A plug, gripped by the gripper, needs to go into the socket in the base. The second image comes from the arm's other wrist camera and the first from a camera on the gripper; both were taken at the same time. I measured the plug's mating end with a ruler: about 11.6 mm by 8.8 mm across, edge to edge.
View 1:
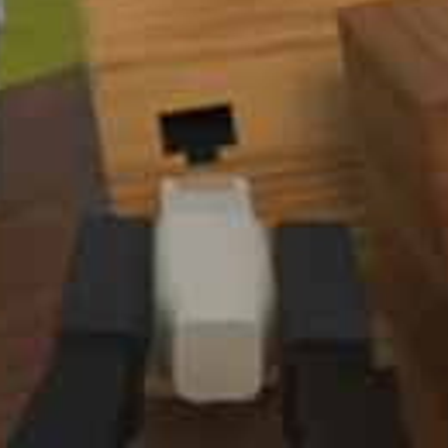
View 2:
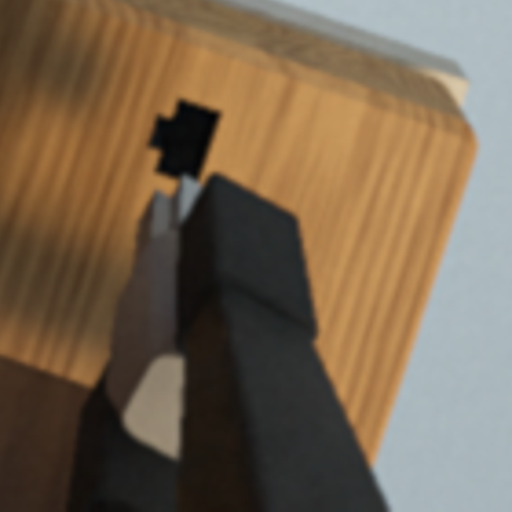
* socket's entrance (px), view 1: (197, 129)
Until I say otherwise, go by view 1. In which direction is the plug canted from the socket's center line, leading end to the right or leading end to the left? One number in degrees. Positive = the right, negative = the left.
-3.3
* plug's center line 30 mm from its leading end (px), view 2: (177, 379)
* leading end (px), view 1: (203, 201)
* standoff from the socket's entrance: 22.7 mm
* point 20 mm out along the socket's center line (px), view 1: (195, 192)
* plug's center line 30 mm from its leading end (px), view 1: (216, 335)
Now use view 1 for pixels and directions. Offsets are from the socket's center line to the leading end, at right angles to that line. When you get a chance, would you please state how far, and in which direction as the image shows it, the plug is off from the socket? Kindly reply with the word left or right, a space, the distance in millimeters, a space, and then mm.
right 1.2 mm
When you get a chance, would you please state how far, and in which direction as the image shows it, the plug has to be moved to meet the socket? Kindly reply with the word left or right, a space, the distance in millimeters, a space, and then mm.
left 1.2 mm
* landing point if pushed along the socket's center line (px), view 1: (205, 128)
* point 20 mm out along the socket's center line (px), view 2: (187, 205)
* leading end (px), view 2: (184, 224)
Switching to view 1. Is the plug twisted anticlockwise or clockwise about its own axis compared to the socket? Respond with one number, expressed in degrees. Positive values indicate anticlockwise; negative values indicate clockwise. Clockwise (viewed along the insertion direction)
-10.0
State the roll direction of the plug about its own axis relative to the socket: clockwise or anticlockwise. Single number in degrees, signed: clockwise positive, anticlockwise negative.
10.0
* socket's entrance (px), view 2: (188, 142)
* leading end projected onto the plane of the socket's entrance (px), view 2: (185, 150)
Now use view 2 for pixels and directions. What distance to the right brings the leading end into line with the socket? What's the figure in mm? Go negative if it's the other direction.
0.4
